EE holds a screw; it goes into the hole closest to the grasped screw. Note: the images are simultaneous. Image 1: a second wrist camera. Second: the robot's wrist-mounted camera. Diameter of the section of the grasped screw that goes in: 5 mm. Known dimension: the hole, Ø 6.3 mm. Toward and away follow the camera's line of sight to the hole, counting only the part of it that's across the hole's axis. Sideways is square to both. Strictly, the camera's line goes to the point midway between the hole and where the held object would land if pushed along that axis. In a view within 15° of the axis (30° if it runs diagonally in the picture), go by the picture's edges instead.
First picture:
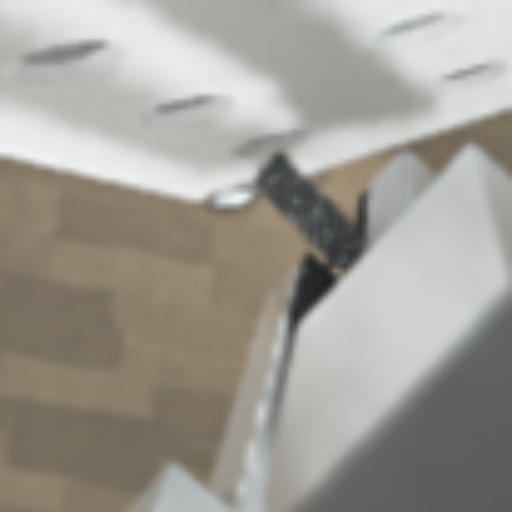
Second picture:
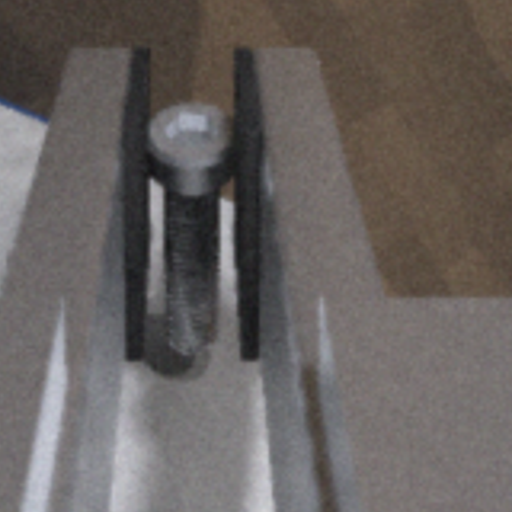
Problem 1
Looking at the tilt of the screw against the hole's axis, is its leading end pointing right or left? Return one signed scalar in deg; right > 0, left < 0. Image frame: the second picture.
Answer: 27
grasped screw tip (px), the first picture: [267, 166]
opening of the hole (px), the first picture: [272, 144]
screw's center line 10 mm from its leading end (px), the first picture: [335, 236]
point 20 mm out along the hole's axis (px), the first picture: [322, 337]
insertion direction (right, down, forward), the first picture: [-0.26, -0.94, 0.22]
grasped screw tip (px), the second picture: [191, 333]
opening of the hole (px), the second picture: [171, 338]
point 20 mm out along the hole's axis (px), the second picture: [282, 220]
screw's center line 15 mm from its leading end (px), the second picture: [191, 215]
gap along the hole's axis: 2.1 mm
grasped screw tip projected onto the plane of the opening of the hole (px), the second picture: [181, 344]
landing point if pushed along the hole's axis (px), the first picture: [262, 146]
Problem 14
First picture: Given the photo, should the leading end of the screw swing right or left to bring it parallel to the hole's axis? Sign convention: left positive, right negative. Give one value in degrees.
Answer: -29
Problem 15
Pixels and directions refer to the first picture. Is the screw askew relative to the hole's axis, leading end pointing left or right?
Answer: left
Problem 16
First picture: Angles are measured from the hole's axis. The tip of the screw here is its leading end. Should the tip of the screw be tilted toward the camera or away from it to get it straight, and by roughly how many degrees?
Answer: Toward the camera, 4°
